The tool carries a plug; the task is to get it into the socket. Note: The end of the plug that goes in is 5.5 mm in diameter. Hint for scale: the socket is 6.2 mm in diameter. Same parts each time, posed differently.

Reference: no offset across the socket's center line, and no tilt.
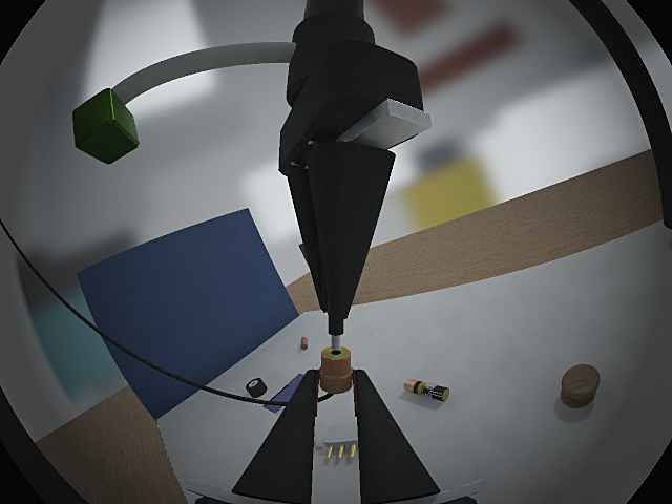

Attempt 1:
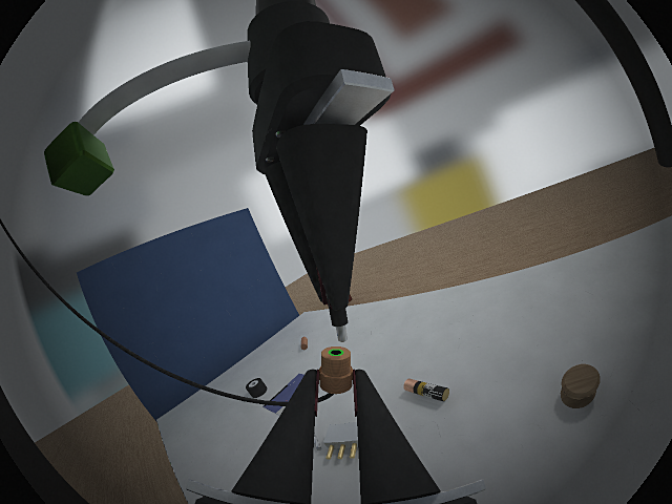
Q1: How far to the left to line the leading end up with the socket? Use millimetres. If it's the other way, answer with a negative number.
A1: 4
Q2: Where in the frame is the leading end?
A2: [343, 340]

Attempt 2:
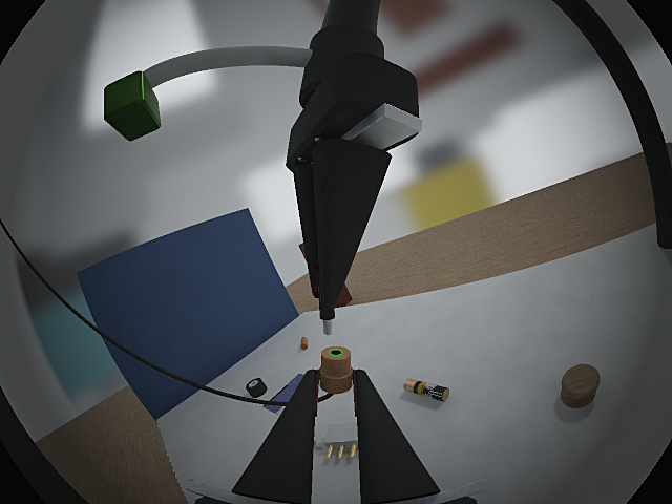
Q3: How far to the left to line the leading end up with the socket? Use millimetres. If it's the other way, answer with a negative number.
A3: -5
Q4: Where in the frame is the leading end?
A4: [328, 334]

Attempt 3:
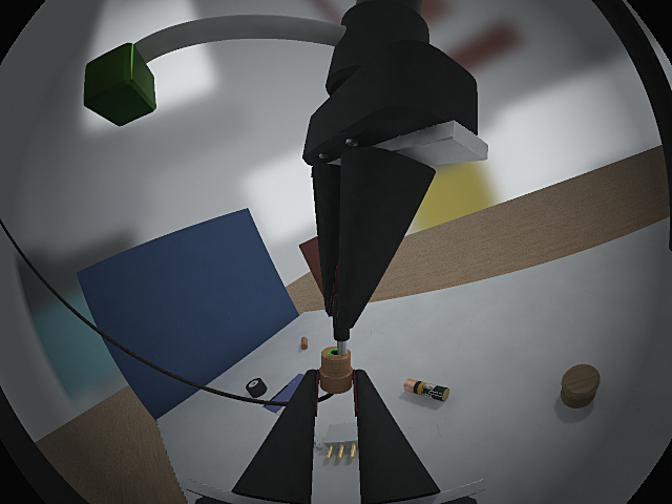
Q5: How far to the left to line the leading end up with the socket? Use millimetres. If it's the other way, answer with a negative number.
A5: 4
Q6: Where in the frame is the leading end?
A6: [342, 353]

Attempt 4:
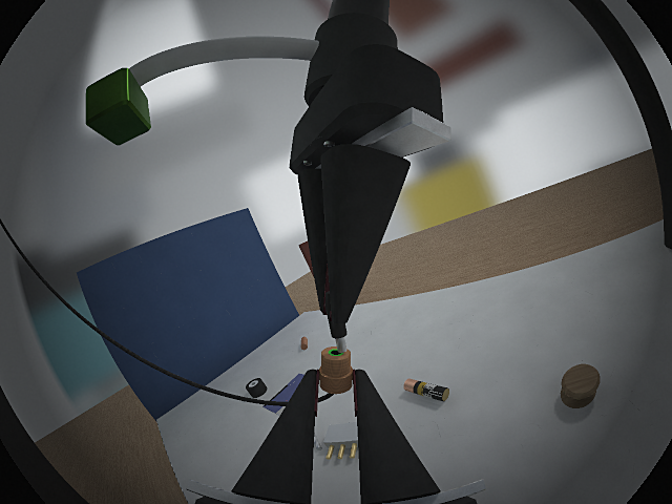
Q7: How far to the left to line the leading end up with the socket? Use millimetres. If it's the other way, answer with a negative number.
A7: 4
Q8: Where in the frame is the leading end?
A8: [342, 351]

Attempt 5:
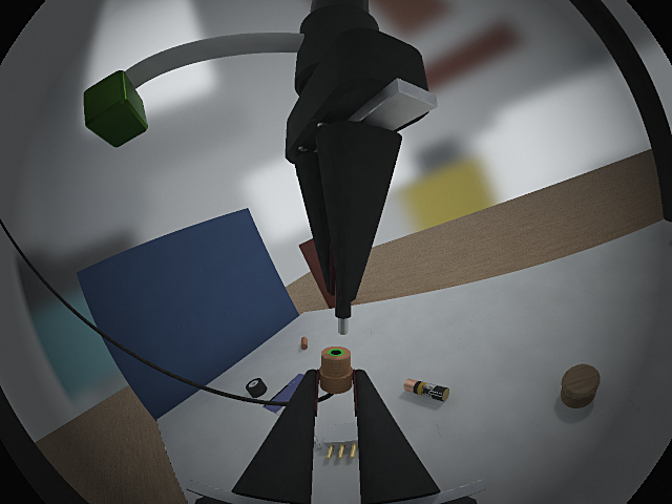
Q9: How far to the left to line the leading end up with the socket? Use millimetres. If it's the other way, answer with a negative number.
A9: 4
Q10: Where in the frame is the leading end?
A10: [343, 333]

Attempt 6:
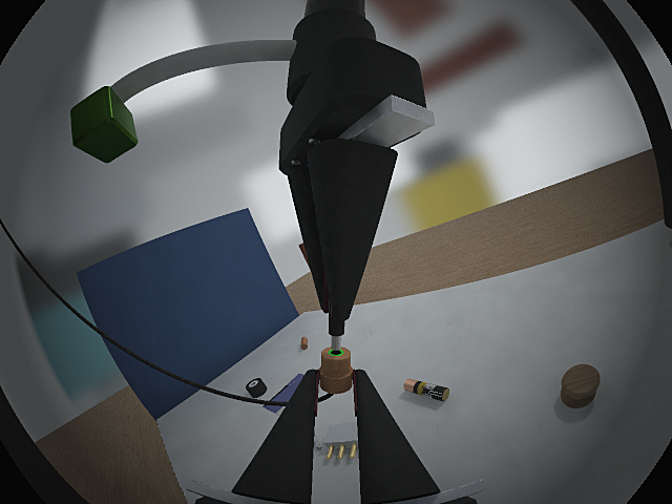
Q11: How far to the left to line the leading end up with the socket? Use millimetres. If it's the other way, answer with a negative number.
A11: 0
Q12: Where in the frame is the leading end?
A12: [335, 349]

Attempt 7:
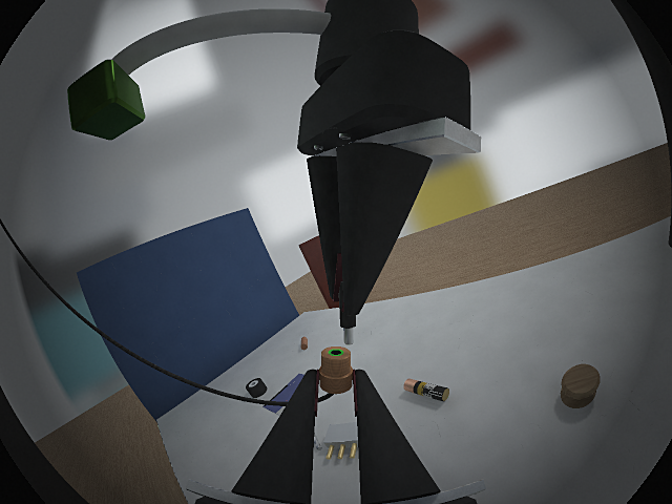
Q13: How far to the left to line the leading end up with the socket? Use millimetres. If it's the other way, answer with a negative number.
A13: 8
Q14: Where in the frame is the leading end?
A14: [348, 344]
